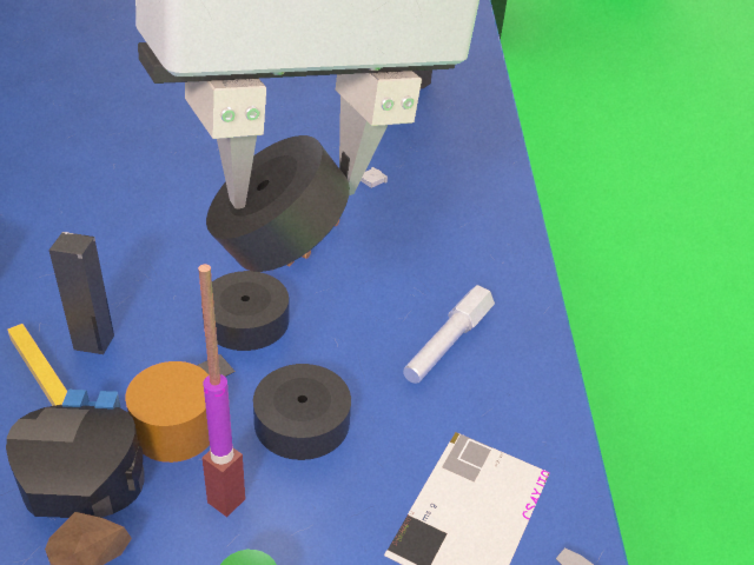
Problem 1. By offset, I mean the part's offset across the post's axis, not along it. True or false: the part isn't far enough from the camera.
False
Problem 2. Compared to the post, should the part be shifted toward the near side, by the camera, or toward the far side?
Toward the near side, 8.6 mm.
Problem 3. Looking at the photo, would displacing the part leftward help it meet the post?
Yes
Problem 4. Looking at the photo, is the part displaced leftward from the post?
No
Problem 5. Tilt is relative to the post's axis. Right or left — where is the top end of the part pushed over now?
It is pushed over to the left.
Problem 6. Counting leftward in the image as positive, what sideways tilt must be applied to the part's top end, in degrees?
-35°
